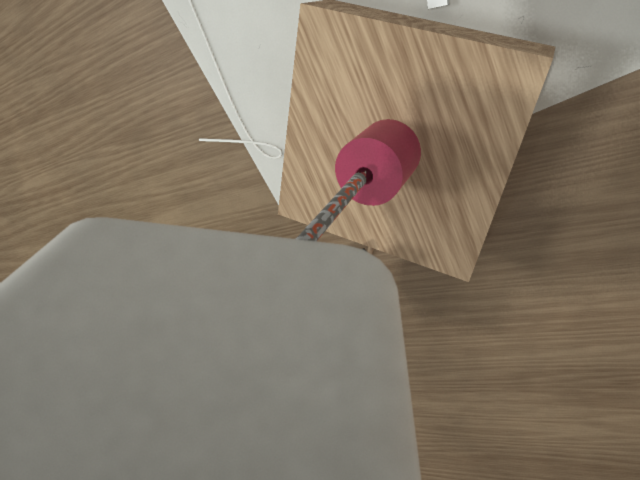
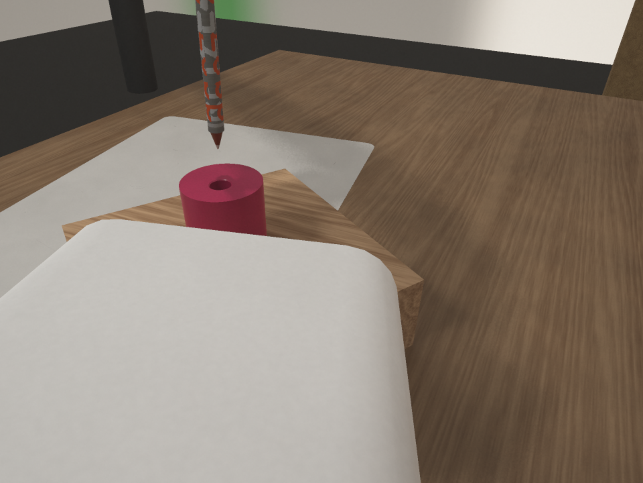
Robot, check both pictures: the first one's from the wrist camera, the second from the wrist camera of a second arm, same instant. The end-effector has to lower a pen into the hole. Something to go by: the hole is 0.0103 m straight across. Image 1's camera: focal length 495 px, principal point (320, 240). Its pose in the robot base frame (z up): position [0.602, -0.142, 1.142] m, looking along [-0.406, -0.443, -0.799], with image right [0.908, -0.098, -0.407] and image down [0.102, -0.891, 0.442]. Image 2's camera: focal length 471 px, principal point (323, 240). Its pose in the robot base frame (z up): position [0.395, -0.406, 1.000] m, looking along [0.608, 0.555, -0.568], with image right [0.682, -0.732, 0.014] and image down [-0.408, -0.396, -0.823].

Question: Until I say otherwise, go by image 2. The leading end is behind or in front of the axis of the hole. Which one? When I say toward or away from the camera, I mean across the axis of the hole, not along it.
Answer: behind
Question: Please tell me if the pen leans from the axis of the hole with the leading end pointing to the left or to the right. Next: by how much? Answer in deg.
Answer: 2° left
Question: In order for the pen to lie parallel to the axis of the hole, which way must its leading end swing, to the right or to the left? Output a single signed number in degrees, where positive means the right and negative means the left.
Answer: 2
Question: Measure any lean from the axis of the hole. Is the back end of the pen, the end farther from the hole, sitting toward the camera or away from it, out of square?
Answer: Toward the camera
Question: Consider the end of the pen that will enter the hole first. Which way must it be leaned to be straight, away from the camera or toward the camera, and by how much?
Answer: Toward the camera, 3°
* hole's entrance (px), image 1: (364, 176)
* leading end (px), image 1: (365, 172)
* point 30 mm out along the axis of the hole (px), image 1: (344, 196)
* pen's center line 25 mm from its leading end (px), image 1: (348, 191)
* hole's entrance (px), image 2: (220, 184)
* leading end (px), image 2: (218, 148)
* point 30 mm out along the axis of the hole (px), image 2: (212, 123)
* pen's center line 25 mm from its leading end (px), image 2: (213, 97)
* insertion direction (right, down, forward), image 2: [-0.01, 0.82, 0.57]
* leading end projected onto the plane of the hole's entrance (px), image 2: (221, 175)
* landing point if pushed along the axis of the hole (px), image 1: (373, 163)
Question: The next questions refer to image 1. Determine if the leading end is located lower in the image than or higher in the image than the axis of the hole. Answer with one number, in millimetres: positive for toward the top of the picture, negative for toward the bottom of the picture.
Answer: 8
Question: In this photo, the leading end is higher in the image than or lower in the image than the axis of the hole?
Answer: higher
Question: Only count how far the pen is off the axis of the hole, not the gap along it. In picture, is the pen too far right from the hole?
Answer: Yes
